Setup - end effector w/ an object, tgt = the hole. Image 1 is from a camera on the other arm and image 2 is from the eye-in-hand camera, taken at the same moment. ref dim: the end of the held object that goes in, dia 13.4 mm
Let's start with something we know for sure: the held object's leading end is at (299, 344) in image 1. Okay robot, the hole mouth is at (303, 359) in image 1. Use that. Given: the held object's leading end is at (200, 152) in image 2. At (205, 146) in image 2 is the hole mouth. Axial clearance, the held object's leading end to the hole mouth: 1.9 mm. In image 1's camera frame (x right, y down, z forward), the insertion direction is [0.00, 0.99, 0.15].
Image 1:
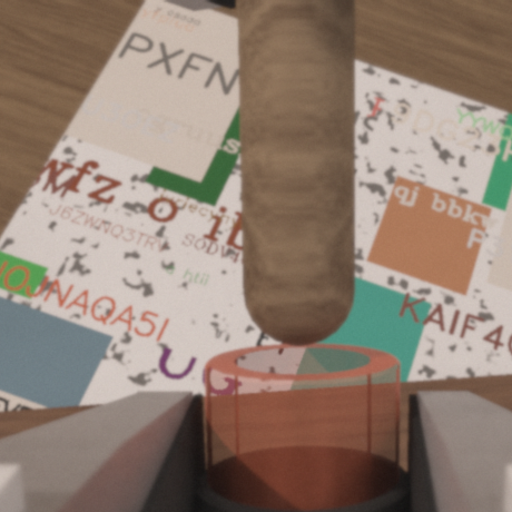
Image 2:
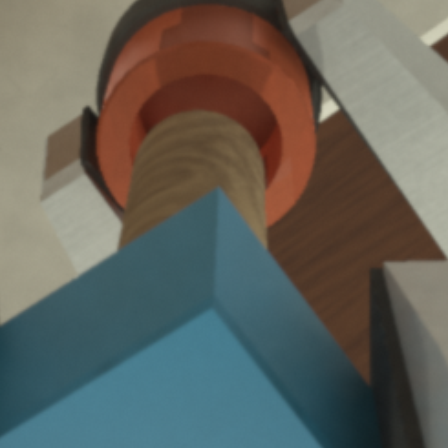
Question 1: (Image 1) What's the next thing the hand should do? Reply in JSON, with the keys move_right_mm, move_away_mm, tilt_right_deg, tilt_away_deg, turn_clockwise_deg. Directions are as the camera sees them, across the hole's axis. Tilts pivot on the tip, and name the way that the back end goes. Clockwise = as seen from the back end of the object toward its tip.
{"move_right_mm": 0.4, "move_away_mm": -0.4, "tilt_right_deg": 0, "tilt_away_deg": 0, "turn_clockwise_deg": 0}
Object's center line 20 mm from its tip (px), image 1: (298, 176)
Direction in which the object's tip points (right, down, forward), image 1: [0.00, 0.99, 0.15]
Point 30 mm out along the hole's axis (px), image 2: (197, 270)
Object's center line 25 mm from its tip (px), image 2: (192, 253)
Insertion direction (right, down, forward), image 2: [0.01, -0.37, 0.93]
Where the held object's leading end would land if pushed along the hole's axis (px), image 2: (200, 145)
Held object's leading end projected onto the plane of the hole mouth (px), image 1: (299, 359)
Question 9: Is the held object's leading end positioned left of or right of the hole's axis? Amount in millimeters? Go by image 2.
0.6 mm left
